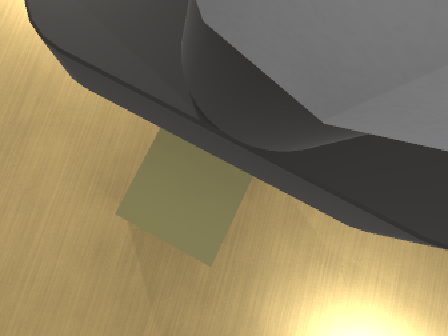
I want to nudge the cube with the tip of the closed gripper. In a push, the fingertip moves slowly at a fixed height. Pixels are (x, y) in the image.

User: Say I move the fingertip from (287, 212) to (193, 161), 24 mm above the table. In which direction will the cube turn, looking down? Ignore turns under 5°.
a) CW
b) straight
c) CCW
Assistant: c
